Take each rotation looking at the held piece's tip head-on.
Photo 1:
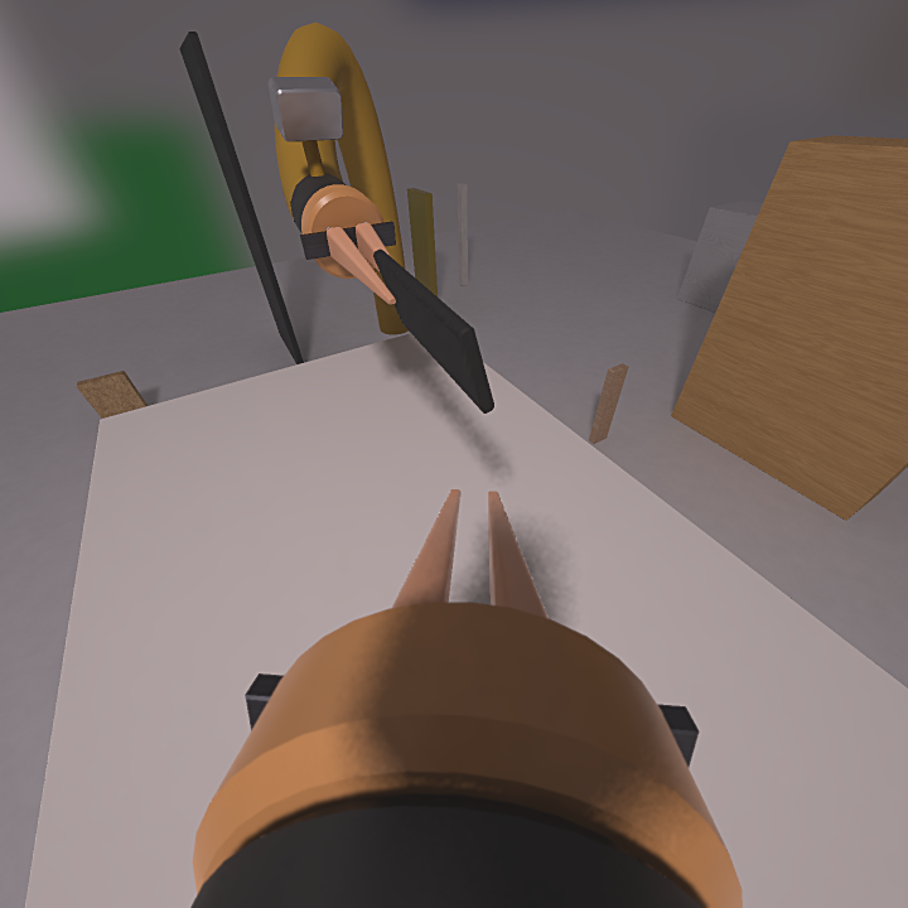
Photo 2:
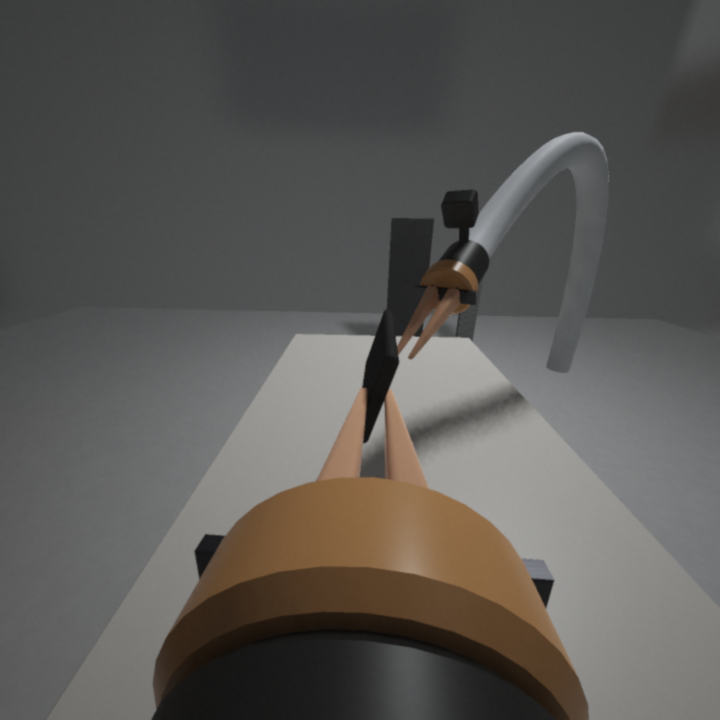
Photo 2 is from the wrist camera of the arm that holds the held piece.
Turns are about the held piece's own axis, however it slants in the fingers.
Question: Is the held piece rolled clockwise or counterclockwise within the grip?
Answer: counterclockwise

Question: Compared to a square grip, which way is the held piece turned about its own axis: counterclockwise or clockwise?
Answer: counterclockwise
